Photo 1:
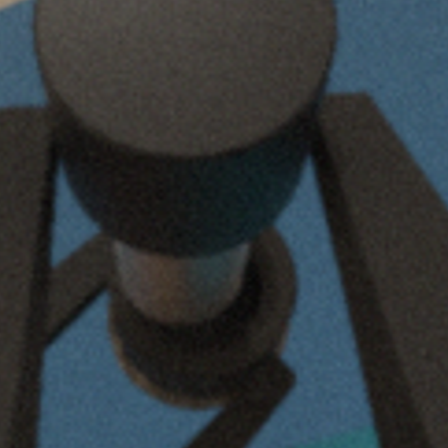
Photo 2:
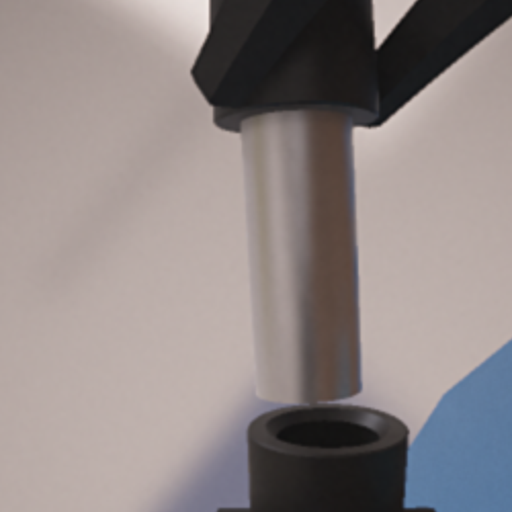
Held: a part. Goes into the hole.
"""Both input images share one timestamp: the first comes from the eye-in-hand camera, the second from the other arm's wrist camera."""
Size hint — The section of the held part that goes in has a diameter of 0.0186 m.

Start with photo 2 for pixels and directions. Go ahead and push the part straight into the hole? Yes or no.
No. Swing the part's back end 3° right and 2° towards the camera, pivoting on its tip. Shift the part 3.5 mm right and 1.4 mm away from the camera. Then slide it straight in.
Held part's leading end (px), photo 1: (181, 264)
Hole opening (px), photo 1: (203, 283)
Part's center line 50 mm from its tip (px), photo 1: (183, 130)
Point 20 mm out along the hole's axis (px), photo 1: (207, 253)
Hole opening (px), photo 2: (328, 426)
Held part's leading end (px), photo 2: (309, 390)
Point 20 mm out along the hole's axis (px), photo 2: (329, 316)
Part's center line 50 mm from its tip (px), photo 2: (295, 103)
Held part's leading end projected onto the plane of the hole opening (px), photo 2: (308, 428)
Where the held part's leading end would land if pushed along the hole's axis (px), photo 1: (180, 274)

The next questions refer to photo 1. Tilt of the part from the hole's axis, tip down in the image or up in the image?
Down
